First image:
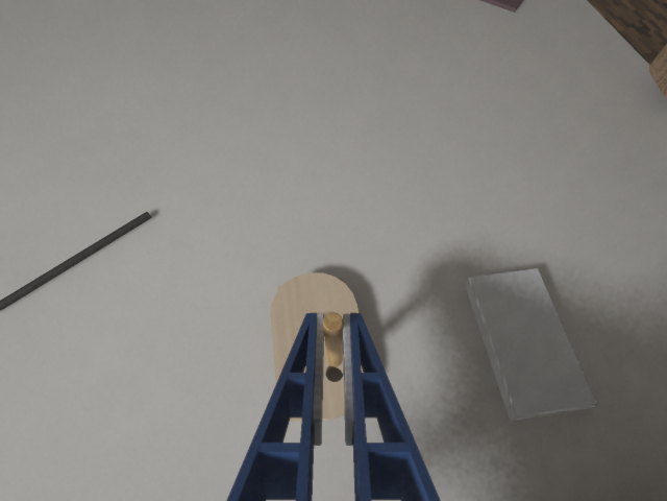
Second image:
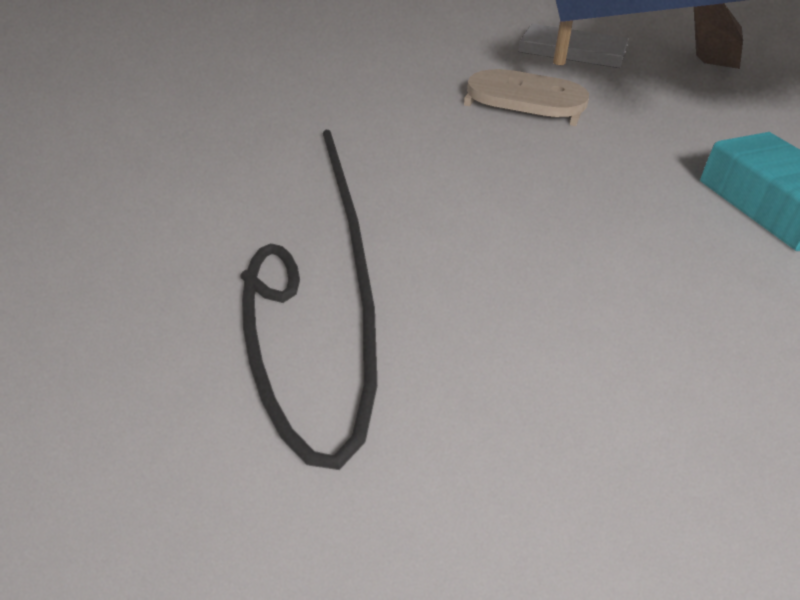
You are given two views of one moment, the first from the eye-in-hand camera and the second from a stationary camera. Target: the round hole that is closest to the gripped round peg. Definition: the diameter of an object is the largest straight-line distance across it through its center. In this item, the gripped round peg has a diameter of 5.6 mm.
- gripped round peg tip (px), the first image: (334, 358)
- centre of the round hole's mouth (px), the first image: (334, 373)
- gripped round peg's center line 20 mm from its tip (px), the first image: (333, 339)
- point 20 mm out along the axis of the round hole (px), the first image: (335, 356)
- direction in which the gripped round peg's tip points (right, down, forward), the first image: [0.02, 0.51, 0.86]
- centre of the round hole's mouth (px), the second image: (557, 88)
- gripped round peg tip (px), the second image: (559, 63)
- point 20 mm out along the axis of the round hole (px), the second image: (566, 45)
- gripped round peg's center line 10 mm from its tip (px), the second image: (562, 41)
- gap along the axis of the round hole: 11.9 mm
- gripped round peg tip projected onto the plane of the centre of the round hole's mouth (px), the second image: (554, 88)
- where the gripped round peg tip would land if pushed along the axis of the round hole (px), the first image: (334, 368)
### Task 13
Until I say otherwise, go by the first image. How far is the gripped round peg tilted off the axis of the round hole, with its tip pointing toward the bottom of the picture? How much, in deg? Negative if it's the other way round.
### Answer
0
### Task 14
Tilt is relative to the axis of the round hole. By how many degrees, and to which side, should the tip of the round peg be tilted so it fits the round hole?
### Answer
2° to the left
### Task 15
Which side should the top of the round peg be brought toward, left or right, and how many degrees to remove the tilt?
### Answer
Right, 2°
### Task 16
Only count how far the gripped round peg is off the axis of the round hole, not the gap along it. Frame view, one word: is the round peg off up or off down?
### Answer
up
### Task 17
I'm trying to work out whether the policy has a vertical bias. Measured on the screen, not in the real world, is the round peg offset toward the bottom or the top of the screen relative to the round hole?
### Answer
Top
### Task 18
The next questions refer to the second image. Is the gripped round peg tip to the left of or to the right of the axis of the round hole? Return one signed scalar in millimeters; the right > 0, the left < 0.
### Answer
-1.7
